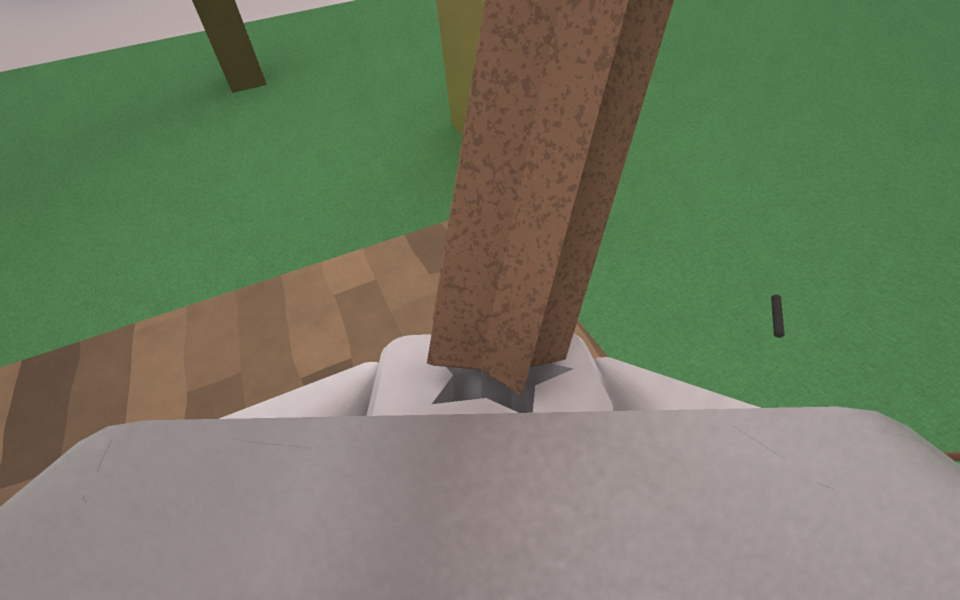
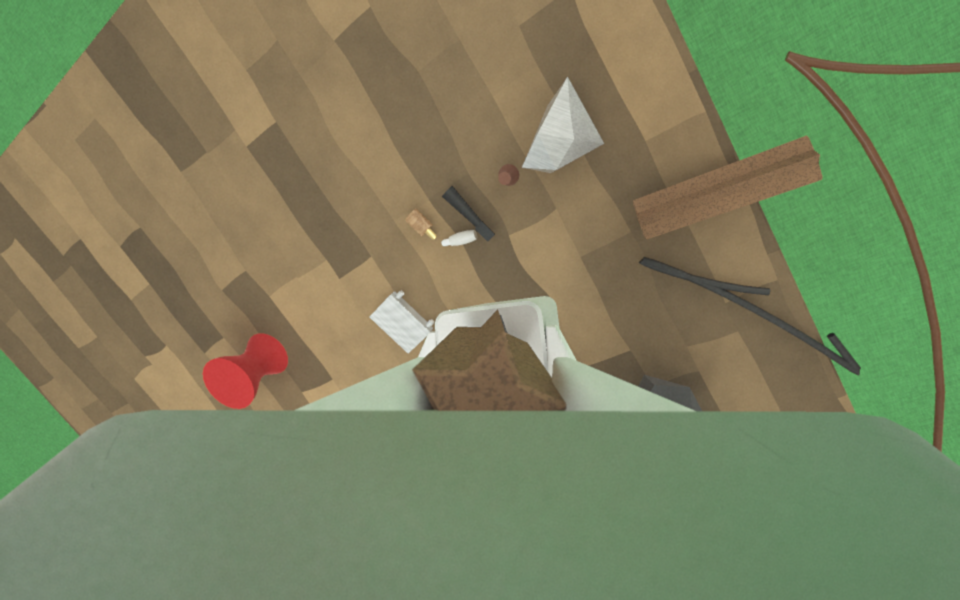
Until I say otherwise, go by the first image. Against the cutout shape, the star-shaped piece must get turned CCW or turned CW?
CCW
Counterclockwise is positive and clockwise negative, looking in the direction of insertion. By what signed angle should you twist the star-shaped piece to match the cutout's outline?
+1.9°
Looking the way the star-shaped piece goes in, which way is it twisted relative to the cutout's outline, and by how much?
Clockwise, 1.9°
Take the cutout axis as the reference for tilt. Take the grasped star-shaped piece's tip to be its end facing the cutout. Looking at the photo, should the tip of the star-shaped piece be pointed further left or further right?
It should be pointed further right.
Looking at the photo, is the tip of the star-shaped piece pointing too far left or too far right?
It's pointing too far left.
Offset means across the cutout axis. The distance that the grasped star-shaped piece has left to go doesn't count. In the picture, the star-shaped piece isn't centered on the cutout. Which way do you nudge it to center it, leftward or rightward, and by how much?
Rightward, 1.2 mm
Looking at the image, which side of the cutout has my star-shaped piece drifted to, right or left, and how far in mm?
Left, 1.2 mm
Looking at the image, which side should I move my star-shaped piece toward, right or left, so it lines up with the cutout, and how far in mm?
Right, 1.2 mm
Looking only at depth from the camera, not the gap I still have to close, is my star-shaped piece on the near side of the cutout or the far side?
It's on the far side.
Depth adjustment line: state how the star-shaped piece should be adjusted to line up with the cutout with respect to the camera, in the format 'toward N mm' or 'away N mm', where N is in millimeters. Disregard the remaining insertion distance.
toward 3.1 mm
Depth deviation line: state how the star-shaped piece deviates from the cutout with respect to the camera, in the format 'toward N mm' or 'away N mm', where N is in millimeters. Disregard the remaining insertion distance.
away 3.1 mm
